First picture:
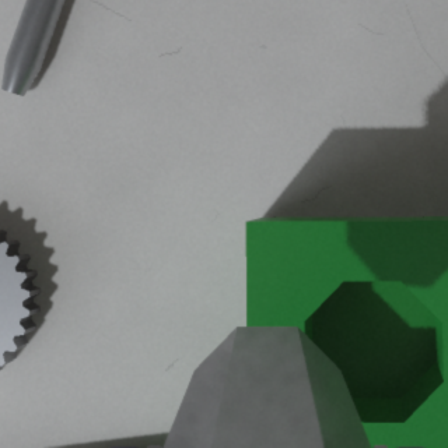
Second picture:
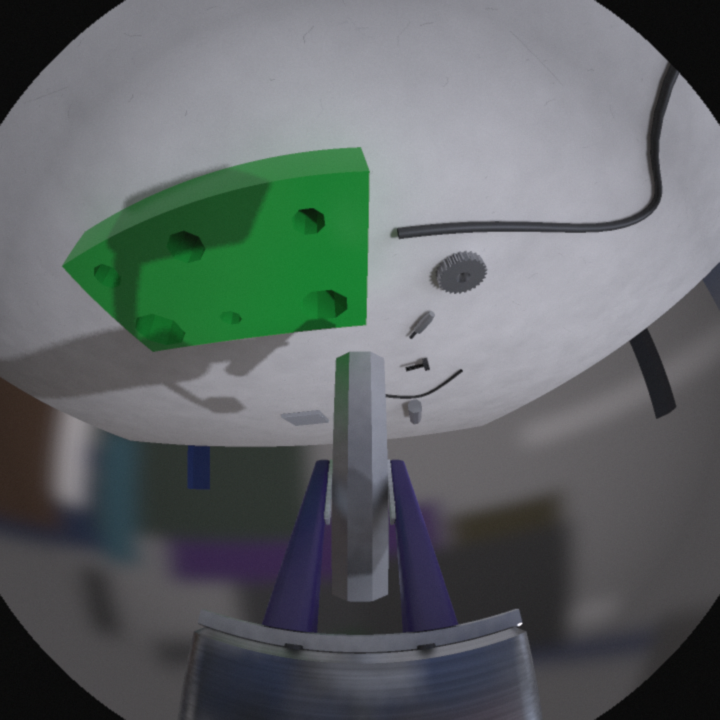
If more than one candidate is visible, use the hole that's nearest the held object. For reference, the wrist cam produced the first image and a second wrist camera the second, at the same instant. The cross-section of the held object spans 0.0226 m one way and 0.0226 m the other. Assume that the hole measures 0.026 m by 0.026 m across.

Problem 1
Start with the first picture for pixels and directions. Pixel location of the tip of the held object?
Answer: (267, 401)
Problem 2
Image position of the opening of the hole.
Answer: (373, 351)
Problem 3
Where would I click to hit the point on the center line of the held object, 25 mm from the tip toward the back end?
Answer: (267, 441)
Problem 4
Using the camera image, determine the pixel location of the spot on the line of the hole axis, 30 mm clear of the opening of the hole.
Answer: (373, 380)
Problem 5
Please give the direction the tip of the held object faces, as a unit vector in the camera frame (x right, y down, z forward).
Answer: [0.00, 0.14, 0.99]
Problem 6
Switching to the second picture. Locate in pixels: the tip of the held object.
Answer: (360, 362)
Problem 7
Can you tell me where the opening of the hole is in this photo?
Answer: (324, 305)
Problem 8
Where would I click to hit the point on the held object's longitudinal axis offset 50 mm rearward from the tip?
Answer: (360, 468)
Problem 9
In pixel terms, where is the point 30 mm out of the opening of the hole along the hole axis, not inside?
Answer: (326, 353)
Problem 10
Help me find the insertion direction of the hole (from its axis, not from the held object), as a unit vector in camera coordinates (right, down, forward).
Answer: [-0.10, -0.90, 0.43]
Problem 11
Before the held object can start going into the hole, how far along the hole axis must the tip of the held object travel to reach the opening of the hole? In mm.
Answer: 37.8 mm
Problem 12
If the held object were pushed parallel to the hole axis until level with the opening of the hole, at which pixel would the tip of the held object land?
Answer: (352, 300)
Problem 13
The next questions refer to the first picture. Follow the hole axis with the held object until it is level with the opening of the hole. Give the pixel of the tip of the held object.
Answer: (288, 360)
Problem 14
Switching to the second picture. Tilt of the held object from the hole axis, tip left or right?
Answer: Right
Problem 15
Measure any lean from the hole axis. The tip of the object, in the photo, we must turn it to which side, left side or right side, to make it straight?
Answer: left
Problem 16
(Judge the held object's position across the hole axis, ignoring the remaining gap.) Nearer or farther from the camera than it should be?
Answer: nearer
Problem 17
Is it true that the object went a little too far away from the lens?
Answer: No
